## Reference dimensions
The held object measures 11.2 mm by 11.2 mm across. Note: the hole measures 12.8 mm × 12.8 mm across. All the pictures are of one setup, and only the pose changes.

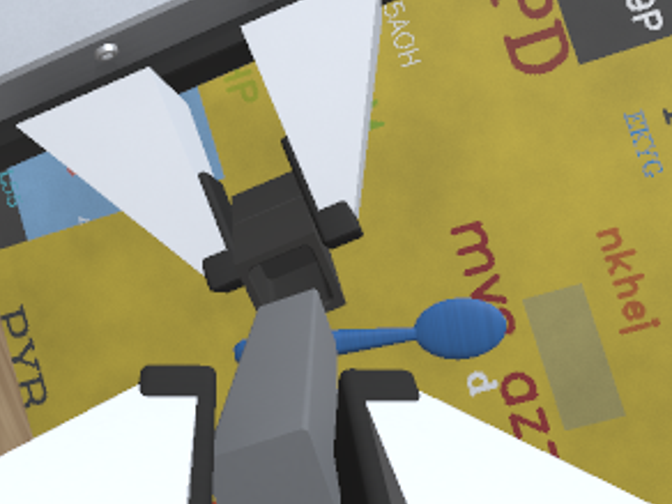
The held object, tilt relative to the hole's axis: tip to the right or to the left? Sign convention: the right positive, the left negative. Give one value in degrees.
4.5
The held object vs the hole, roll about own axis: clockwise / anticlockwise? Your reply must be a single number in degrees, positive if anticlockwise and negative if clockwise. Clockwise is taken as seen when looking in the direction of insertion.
-3.8
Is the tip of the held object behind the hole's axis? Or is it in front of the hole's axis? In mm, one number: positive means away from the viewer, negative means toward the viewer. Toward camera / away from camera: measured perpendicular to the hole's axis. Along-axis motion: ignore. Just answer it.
0

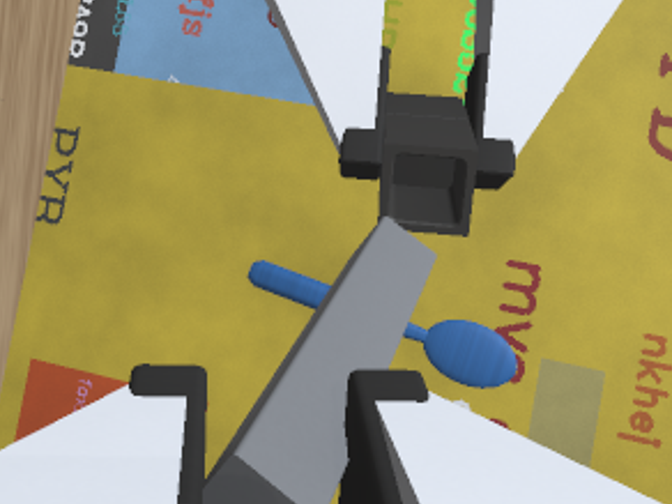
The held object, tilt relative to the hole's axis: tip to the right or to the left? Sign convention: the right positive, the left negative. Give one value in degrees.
12.1
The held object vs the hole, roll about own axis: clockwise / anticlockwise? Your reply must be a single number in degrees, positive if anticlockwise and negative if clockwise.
-30.7
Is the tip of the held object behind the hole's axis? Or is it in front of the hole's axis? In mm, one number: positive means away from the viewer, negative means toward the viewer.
7

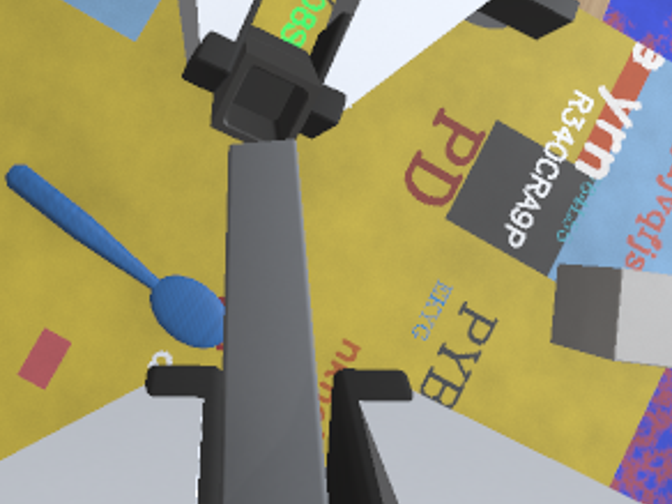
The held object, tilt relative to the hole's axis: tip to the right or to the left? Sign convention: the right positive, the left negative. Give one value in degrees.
0.7
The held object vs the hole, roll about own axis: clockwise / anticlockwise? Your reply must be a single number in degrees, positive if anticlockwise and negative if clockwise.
31.3
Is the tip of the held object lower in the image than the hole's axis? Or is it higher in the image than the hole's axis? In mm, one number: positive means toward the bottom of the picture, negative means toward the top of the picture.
3

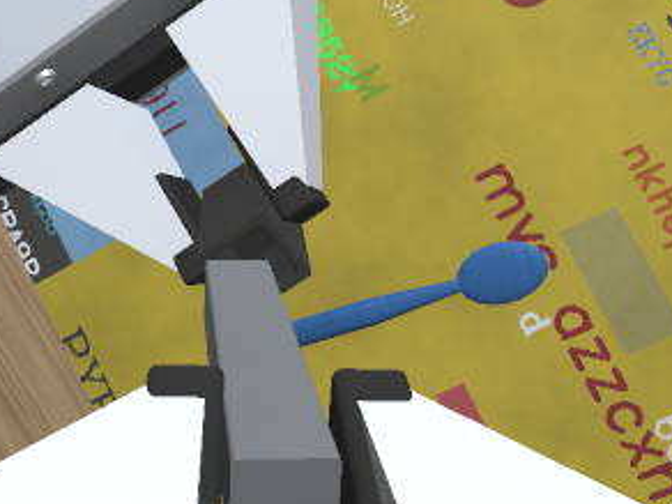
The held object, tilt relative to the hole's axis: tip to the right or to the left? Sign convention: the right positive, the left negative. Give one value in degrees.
-4.2
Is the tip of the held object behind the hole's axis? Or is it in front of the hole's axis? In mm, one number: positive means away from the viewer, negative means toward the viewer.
-5

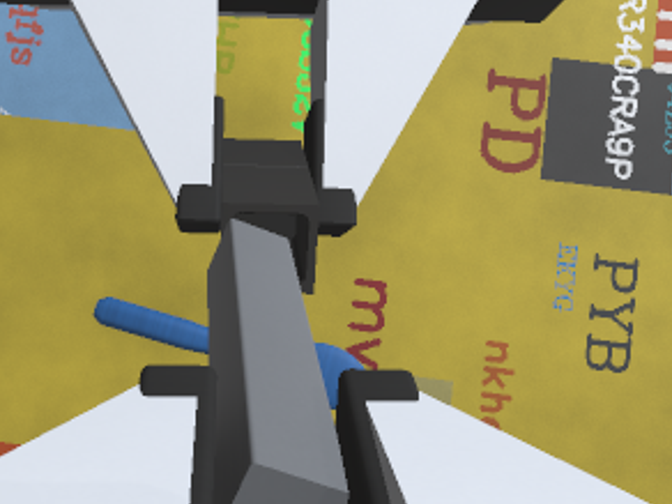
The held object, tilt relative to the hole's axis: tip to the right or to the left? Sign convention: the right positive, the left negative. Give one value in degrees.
-1.6
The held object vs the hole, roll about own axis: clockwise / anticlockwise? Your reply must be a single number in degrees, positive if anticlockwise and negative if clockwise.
-20.3
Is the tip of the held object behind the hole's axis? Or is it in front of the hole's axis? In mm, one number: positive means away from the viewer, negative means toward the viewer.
1

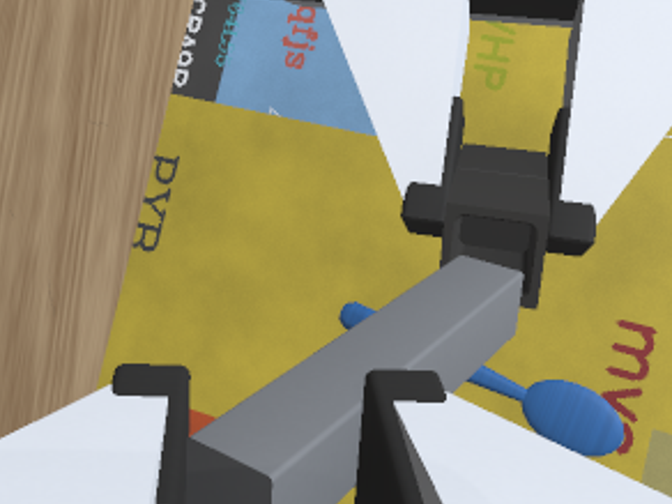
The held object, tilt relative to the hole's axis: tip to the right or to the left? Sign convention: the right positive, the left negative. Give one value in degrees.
19.9
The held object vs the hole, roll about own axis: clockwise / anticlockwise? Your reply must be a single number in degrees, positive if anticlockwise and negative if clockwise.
0.0
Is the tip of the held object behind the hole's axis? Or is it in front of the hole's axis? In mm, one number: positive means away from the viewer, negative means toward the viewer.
5

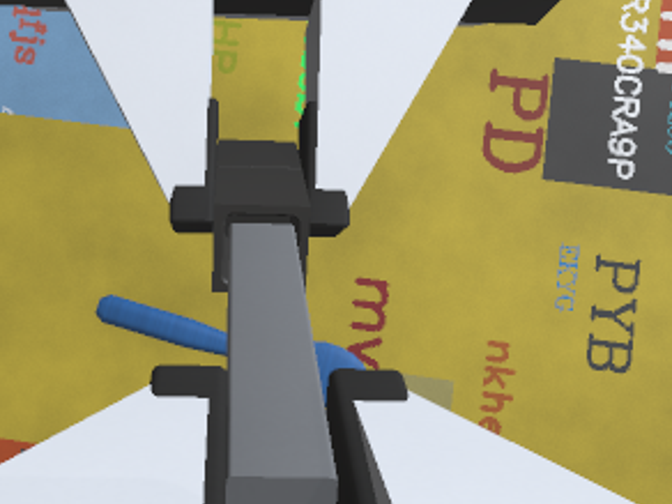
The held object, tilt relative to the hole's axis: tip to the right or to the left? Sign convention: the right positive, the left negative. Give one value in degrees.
0.0
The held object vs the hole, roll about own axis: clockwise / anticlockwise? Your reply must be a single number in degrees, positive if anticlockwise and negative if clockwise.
0.0
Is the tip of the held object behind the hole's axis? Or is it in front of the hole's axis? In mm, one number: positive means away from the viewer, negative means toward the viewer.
0

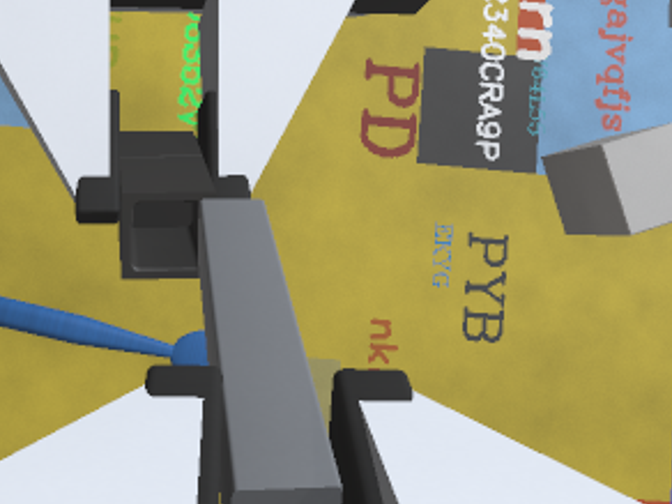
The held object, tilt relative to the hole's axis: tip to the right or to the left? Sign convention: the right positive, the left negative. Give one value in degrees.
4.4
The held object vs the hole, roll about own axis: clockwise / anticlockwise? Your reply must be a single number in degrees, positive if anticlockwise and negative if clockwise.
0.6
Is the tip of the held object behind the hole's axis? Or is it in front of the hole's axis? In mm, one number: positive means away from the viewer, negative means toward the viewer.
-2
